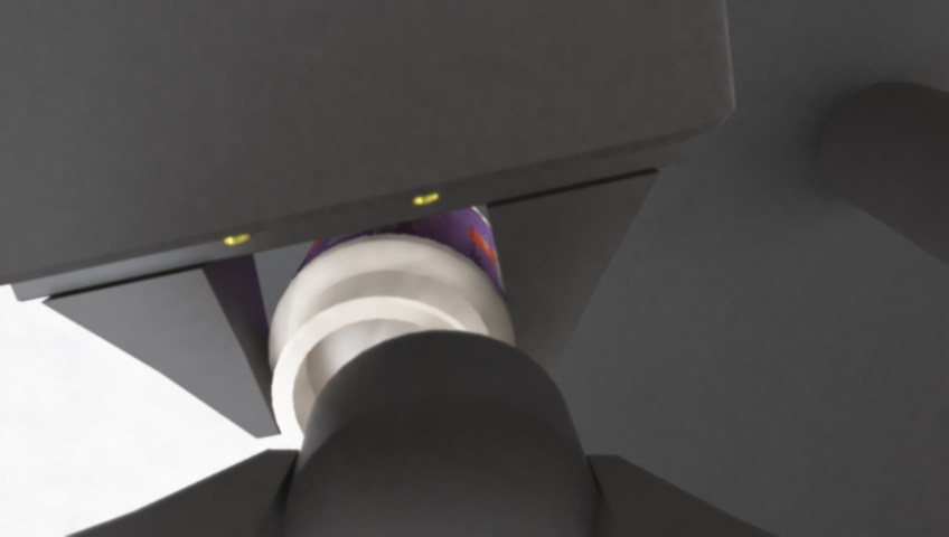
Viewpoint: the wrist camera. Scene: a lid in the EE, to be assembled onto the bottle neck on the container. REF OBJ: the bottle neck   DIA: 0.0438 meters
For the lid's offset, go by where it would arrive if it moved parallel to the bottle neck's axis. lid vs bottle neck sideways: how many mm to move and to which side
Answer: 11.0 mm, left
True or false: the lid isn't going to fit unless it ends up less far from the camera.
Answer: True
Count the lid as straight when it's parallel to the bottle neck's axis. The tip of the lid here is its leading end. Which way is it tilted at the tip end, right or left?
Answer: left
